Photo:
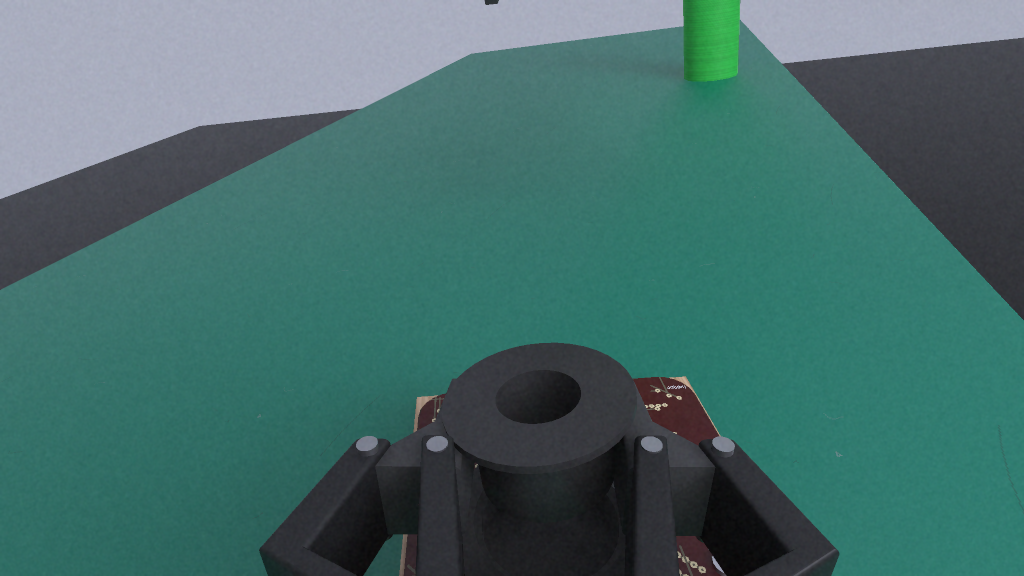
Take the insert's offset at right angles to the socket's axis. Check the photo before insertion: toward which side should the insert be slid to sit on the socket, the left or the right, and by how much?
The right, 0.8 mm
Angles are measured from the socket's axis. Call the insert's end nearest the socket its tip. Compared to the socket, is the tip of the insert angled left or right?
Right.
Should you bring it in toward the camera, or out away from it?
In toward the camera
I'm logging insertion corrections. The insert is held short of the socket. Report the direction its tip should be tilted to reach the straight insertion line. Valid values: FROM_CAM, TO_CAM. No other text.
FROM_CAM
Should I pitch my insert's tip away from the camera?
Yes.
